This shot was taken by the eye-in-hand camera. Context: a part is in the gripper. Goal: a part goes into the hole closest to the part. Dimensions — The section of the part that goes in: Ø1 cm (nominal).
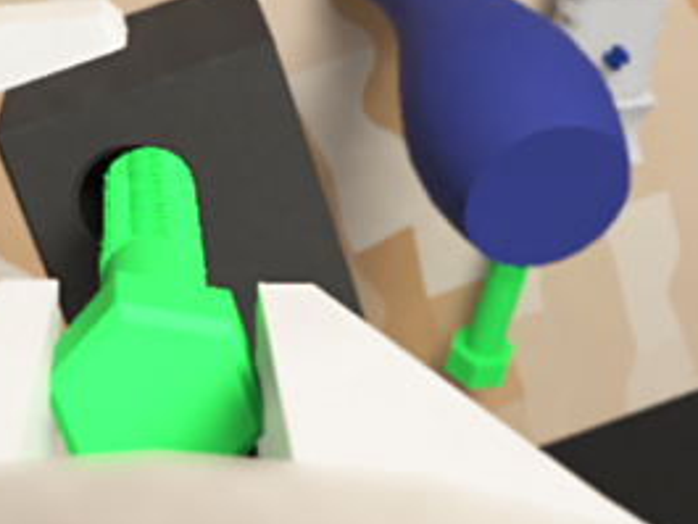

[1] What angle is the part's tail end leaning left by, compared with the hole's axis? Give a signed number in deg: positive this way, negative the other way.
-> 0

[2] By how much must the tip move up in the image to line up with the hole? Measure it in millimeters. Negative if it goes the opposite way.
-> -1.3

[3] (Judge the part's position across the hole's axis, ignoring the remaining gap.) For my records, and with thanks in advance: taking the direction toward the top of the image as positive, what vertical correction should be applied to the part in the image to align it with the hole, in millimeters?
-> -1.3 mm

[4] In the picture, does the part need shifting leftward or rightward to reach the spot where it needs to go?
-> It needs shifting leftward.

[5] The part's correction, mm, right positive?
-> -2.0 mm

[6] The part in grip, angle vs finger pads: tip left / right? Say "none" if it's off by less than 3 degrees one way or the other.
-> none

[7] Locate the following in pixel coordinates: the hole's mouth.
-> (130, 202)

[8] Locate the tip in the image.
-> (148, 191)

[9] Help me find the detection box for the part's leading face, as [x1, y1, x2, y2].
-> [104, 148, 192, 233]

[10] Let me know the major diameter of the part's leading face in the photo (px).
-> 88 px

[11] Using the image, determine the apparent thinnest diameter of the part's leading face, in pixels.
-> 85 px

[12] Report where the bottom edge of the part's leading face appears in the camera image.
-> (149, 234)

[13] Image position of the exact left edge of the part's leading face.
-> (104, 192)

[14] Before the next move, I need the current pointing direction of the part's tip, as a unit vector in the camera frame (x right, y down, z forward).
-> [-0.06, -0.39, 0.92]

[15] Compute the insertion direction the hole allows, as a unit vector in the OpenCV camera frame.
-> [-0.06, -0.39, 0.92]

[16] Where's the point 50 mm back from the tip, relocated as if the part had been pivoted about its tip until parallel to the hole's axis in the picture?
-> (154, 339)

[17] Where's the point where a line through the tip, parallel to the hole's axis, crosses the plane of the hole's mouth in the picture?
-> (148, 191)

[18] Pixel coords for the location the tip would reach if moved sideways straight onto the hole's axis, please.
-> (130, 203)
